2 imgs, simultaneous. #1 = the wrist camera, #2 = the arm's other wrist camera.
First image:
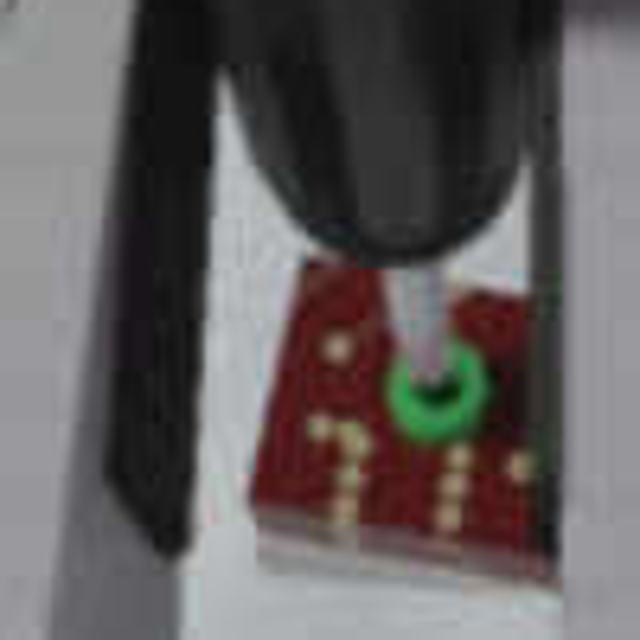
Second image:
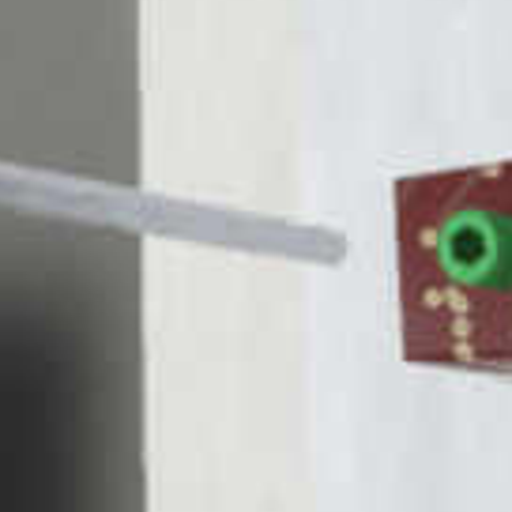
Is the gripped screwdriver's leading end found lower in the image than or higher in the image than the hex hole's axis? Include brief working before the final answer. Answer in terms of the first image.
Tip at [427, 360], hex hole at [439, 383]
Gap along the axis ≈ 18.2 mm
Pushed straight in, it lands at [434, 419]
Its miss has a component of 36.0 px toward the bottom of the picture
Scale that way ≈ 13.35 px/mm
Offset = 36.0 / 13.35 = 2.7 mm
Answer: Lower

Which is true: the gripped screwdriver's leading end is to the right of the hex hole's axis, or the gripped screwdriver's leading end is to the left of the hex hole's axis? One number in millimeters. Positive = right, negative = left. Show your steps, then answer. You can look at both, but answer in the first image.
Tip at [427, 360], hex hole at [439, 383]
Gap along the axis ≈ 18.2 mm
Pushed straight in, it lands at [434, 419]
Its miss has a component of 4.0 px left
Scale that way ≈ 13.3 px/mm
Offset = 4.0 / 13.3 = 0.3 mm
Answer: -0.3
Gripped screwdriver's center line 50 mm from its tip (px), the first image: [391, 114]
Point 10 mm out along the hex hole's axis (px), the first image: [435, 351]
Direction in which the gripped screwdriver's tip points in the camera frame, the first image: [0.00, 0.45, 0.89]
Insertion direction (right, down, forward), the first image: [-0.01, 0.45, 0.90]
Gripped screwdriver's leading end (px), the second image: [335, 248]
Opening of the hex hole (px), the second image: [467, 246]
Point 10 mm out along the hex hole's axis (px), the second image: [395, 232]
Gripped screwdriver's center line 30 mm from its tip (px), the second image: [74, 199]
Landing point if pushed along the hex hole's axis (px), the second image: [471, 273]

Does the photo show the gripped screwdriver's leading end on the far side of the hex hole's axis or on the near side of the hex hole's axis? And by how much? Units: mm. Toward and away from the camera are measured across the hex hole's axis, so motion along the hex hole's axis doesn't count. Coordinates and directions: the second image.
Near side, 0.9 mm

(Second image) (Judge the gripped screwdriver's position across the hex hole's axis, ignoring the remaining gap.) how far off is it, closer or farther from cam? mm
closer, 0.9 mm

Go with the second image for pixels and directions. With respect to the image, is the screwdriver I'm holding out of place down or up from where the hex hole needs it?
down
